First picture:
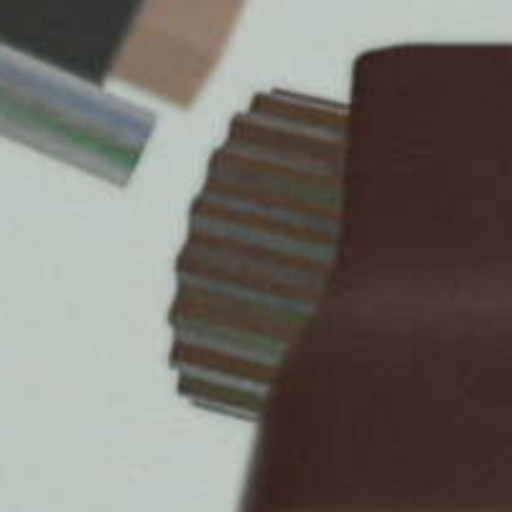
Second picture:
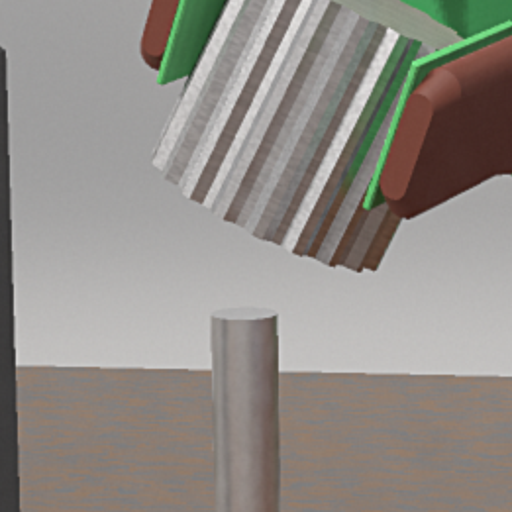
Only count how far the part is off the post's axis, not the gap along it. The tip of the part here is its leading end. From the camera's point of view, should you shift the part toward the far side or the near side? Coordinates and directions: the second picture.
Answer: The near side

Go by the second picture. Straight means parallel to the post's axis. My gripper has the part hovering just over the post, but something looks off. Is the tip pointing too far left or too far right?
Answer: Too far left.

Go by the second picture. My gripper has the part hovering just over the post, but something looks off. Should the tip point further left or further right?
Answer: Further right.

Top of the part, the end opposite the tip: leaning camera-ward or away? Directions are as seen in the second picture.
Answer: Camera-ward

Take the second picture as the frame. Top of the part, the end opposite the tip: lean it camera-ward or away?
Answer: Away

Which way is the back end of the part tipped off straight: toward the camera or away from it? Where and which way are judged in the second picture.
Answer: The back end is tipped toward the camera.

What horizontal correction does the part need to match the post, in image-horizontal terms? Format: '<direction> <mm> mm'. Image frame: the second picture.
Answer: left 2.3 mm
